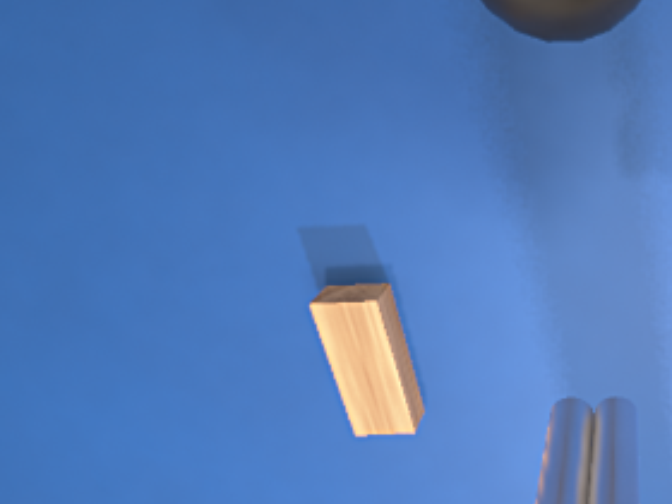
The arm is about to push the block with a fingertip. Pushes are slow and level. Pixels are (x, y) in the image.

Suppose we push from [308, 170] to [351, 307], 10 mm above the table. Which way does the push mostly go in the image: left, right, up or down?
down

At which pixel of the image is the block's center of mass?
[372, 362]

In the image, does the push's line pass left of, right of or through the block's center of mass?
Through it

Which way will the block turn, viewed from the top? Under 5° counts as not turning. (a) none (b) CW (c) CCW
a
